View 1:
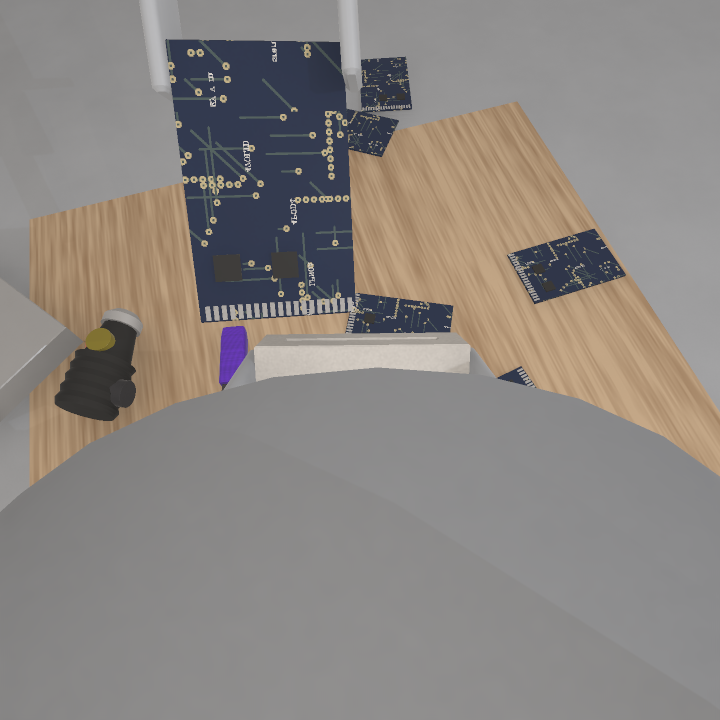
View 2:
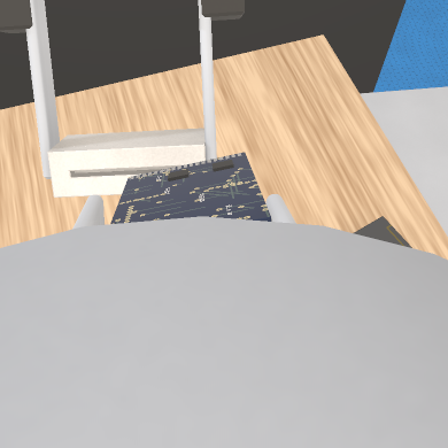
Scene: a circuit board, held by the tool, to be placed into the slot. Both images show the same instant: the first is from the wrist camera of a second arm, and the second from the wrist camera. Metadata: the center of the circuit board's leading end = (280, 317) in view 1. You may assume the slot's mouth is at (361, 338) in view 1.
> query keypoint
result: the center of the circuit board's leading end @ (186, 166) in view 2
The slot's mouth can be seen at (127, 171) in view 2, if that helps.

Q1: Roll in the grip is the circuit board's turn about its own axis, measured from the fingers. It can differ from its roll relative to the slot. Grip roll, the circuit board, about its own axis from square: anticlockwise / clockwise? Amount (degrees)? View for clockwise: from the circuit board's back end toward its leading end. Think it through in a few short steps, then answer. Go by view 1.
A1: Across its leading end, its midline runs from (202, 322) to (355, 311)
Square in the fingers, that would run from (206, 319) to (356, 314)
So it's rolled about 13° anticlockwise
Answer: 13° anticlockwise

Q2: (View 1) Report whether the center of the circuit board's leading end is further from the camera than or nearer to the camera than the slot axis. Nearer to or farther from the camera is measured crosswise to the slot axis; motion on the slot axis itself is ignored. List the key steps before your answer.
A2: View 1: leading end at (280, 317), slot at (361, 338)
View 2: leading end at (186, 166), slot at (127, 171)
Let g be the gap along the axis, d the offset away from view 1's camera, and s the offset to the right in view 1
s ≈ -21.2 mm
In view 1 it looks 5.8 mm out along the axis: 0.98 g + 0.2 d + 0.02 s = 5.8
In view 2 it looks -10.7 mm out along the axis: 0.3 g + 0.77 d + 0.56 s = -10.7
Solving: g = 6.6 mm, d = -1.0 mm
Answer: nearer

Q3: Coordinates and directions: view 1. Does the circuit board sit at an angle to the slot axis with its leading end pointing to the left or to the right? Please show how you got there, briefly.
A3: Leading end at (280, 317)
50 mm back along its center line: (262, 105)
If it were straight, that would be at (269, 105)
The difference has a component of 7.7 px to the left
At about 4.32 px/mm, that's 7.7 / 4.32 = 1.8 mm
Its back end leans asin(1.8 / 50) = 2° that way, so its leading end points to the right
Answer: right

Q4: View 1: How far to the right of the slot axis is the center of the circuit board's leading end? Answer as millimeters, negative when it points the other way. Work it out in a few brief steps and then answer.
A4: Leading end at (280, 317), slot at (361, 338)
Gap along the axis ≈ 6.5 mm
Pushed straight in, it lands at (281, 341)
Its miss has a component of 80.2 px to the left
Scale that way ≈ 3.79 px/mm
Offset = 80.2 / 3.79 = 21.2 mm
Answer: -21.2

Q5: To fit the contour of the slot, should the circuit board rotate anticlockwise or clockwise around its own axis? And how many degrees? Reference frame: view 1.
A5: 9° clockwise
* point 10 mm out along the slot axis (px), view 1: (361, 301)
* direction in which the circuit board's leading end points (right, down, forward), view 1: [0.05, 0.97, 0.25]
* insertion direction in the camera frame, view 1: [0.01, 0.97, 0.24]
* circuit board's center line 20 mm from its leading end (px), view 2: (186, 183)
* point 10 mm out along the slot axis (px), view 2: (123, 180)
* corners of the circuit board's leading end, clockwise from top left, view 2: (128, 176), (244, 151), (245, 156), (130, 181)
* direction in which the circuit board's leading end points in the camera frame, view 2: [0.01, -0.33, 0.95]
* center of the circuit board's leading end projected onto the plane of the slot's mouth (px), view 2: (187, 161)
